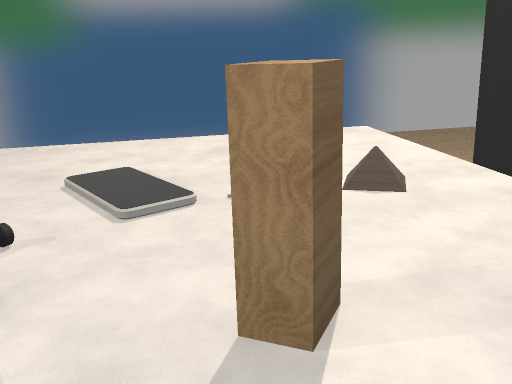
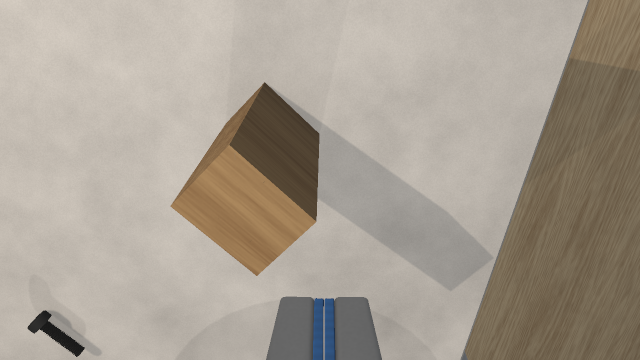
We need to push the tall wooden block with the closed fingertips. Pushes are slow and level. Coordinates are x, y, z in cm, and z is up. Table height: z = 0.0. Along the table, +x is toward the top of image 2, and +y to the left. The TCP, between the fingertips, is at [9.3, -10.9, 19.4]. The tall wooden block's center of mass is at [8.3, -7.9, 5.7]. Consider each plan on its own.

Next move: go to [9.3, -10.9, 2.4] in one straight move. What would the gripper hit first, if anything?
The tall wooden block

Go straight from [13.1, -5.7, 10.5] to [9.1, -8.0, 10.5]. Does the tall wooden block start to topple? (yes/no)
yes

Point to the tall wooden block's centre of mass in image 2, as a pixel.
[261, 162]

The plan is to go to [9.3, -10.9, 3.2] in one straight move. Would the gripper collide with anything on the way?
Yes

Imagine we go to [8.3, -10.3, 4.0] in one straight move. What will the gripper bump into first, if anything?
The tall wooden block
